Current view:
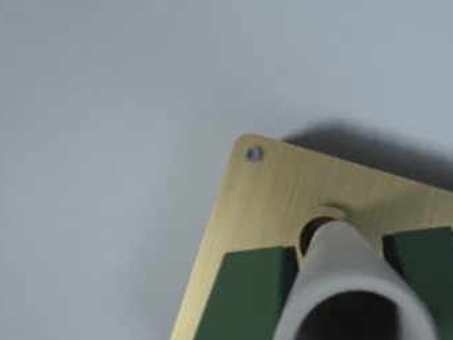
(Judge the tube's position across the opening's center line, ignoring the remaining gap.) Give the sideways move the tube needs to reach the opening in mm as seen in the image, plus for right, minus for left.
-3 mm

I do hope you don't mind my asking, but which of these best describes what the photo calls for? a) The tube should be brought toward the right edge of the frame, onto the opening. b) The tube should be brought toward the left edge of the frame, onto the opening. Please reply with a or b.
b

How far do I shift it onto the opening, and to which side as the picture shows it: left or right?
3 mm to the left
